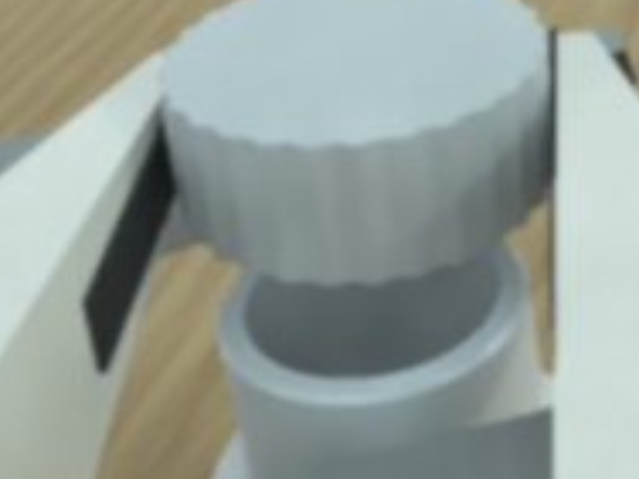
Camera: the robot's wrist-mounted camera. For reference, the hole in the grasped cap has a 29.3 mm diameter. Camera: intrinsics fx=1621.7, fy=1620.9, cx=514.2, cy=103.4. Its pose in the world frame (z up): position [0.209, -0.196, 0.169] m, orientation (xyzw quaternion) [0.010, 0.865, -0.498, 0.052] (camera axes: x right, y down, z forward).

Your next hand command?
Tilt the grasped cap's upper end 2° left, pivoting on its leading end. Move the grasped cap 1.5 mm left and 6.3 mm closer to the camera. Then slide it straight on.

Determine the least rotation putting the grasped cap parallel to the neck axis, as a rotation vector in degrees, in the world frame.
[-1, 2, 0]

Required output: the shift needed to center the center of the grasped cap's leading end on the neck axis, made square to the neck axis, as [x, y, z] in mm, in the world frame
[0.1, 6.4, 0.0]

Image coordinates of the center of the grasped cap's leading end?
(368, 178)

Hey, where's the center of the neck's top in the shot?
(372, 295)

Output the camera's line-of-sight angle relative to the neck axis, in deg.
54

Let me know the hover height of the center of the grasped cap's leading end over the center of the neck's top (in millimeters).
8.1

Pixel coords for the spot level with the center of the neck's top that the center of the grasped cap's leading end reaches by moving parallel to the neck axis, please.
(381, 252)
